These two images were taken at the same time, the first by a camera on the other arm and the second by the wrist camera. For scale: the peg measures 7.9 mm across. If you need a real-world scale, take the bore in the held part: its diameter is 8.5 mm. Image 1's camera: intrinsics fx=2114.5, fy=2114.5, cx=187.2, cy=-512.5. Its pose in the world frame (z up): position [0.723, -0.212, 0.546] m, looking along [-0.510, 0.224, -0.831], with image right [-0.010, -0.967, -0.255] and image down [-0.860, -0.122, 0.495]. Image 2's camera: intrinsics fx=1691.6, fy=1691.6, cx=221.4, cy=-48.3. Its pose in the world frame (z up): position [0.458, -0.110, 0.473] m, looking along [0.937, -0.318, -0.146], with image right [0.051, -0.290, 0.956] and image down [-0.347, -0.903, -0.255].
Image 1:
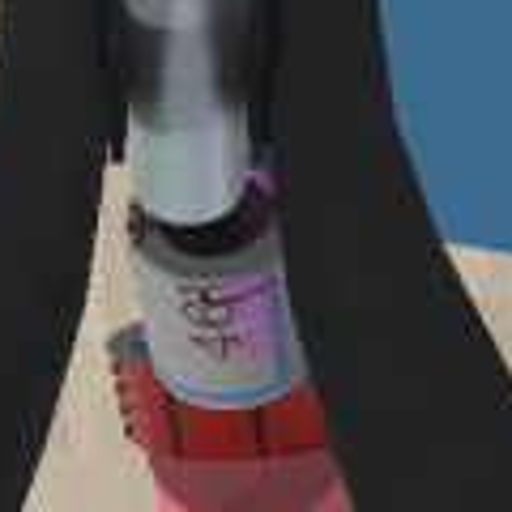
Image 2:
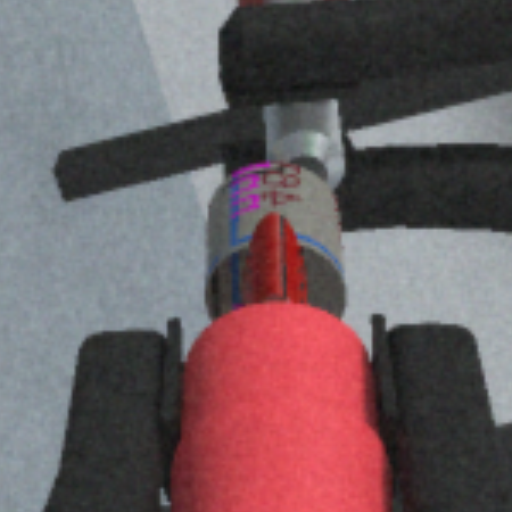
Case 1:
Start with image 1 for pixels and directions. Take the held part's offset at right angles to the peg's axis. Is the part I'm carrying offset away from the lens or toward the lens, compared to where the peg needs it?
It's offset away from the lens.

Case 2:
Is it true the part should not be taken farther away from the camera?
Yes

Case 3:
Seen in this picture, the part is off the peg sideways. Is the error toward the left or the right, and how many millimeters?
Toward the right, 1.8 mm

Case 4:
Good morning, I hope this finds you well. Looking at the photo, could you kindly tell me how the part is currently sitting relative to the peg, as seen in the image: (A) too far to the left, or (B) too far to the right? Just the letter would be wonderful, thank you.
B

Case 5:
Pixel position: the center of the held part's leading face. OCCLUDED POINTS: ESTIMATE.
(214, 209)

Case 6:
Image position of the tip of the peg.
(187, 197)

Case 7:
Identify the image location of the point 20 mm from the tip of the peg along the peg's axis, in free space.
(187, 396)

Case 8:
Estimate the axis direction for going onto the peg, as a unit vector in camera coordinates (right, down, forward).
[0.00, -0.88, -0.48]

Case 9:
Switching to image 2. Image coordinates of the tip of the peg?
(306, 174)

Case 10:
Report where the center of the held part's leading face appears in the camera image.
(273, 215)

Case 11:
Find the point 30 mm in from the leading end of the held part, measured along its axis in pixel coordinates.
(279, 432)

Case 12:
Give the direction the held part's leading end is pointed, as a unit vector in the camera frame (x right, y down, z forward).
[0.01, -0.45, 0.89]

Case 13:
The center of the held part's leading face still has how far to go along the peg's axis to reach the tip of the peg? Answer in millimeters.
4.8 mm

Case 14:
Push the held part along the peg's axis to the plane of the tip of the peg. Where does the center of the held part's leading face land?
(272, 192)

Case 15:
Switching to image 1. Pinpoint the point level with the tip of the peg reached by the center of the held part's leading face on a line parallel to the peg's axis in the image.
(214, 160)

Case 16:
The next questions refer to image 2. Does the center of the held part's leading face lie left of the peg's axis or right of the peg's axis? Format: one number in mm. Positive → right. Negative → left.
-3.4

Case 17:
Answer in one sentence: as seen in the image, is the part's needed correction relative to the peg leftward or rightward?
Its needed correction is rightward.

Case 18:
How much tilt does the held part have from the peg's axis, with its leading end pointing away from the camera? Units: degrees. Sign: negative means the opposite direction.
-7
